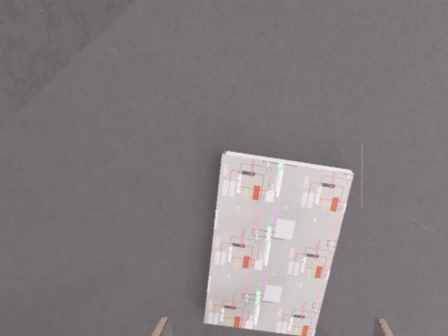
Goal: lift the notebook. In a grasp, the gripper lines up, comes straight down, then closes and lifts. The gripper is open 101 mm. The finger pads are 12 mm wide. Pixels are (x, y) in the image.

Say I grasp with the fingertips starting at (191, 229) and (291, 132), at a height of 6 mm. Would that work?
No.
